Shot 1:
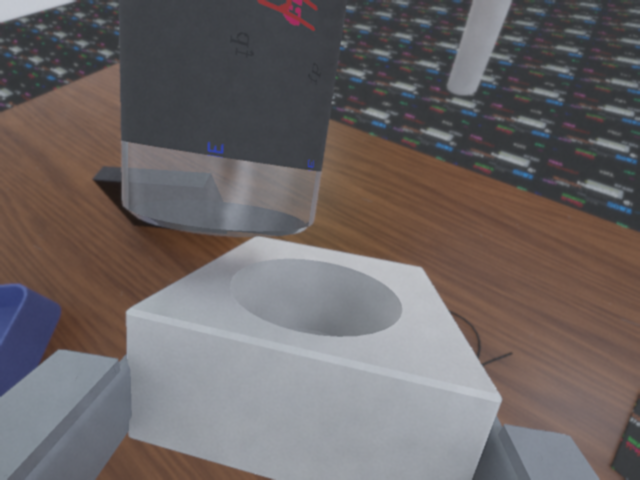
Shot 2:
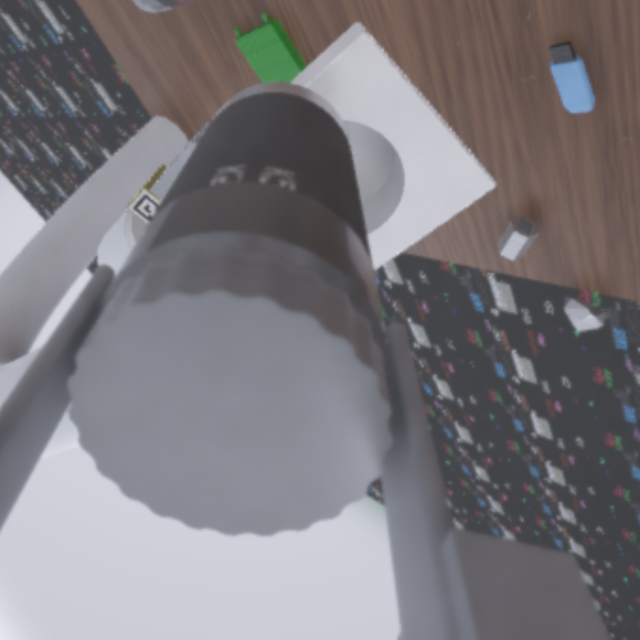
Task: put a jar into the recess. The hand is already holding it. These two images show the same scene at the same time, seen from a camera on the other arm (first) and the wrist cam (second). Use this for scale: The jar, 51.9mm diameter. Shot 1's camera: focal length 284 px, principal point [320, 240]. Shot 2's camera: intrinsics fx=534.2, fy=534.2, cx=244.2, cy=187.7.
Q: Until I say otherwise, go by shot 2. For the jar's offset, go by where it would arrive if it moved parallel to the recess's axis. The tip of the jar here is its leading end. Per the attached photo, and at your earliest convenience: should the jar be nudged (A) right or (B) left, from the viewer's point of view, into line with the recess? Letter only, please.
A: A

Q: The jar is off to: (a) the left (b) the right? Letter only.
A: a

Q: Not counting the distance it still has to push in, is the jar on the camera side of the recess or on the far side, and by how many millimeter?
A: On the camera side, 19.5 mm.
